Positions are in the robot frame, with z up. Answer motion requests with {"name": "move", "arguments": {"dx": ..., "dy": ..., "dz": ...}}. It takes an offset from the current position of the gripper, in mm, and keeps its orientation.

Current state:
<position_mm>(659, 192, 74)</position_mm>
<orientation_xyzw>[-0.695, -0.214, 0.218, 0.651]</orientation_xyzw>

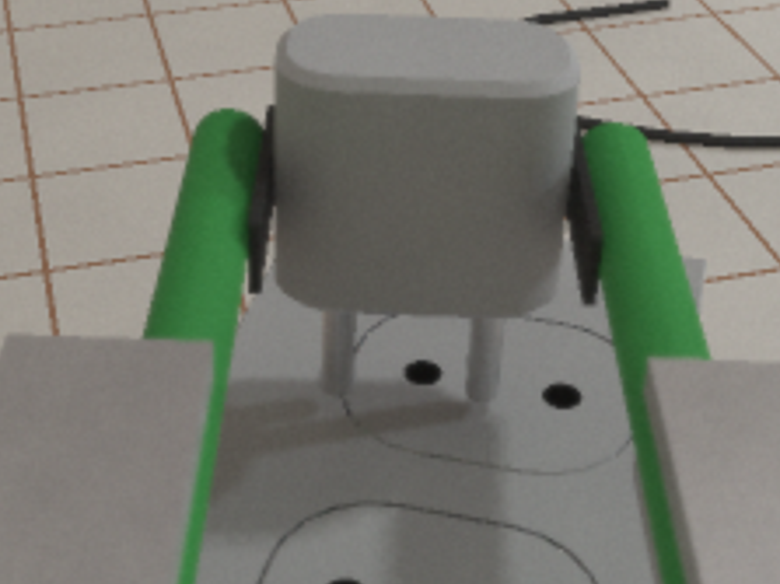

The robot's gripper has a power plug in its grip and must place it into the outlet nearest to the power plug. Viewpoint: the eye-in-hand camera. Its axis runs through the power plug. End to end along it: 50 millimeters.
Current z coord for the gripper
74
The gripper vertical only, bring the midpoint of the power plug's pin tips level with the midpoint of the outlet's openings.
{"name": "move", "arguments": {"dx": 0, "dy": 0, "dz": -2}}
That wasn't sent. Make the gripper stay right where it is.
{"name": "move", "arguments": {"dx": 0, "dy": 0, "dz": 0}}
